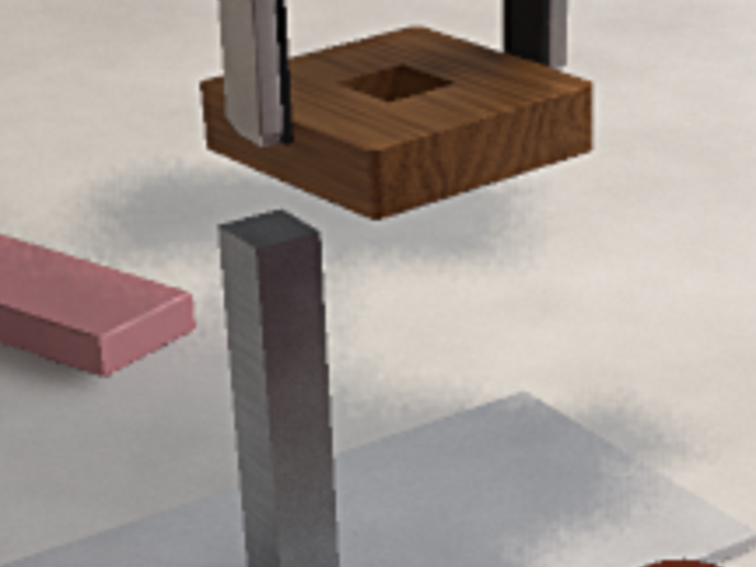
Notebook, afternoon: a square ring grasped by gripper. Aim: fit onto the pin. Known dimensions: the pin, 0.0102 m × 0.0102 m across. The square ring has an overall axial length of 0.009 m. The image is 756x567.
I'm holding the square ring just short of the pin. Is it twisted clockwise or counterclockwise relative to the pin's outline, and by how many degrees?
Counterclockwise, 5 degrees.
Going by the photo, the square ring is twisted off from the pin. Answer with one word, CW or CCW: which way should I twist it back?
CW
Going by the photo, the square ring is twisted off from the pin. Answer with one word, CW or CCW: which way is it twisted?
CCW
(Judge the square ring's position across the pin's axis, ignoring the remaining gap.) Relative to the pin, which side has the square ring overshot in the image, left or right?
Right
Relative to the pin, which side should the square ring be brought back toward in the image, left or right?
Left
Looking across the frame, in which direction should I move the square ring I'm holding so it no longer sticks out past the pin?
To the left.
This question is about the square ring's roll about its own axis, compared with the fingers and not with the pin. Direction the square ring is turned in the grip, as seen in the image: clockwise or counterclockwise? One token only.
counterclockwise
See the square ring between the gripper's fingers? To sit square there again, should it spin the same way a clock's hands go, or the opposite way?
It should spin the same way as a clock's hands, by 5°.
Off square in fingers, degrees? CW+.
-5°
